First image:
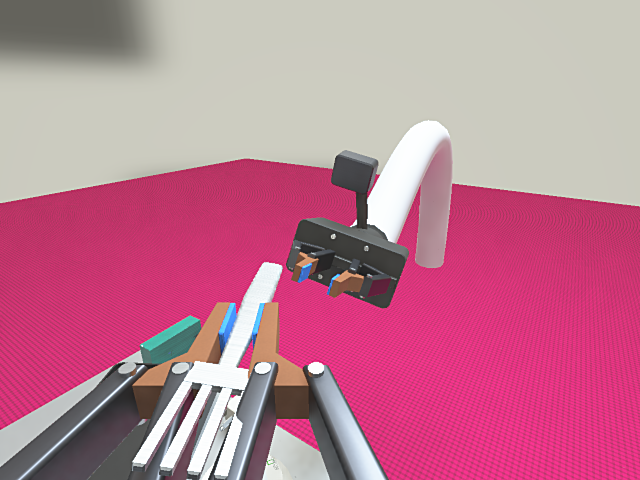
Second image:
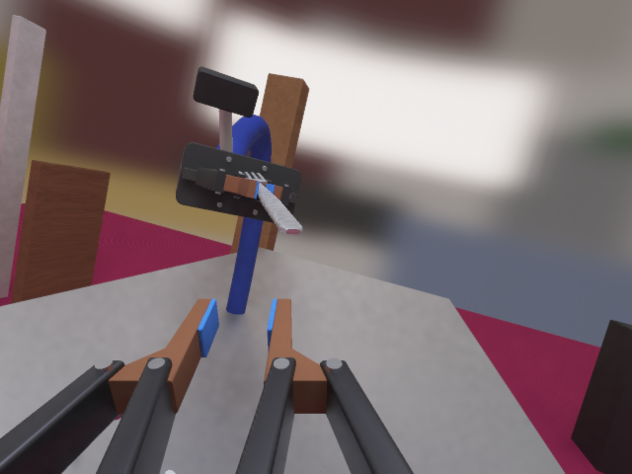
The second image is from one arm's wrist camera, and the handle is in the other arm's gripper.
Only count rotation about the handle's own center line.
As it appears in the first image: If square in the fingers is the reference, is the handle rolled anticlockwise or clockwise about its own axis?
Clockwise
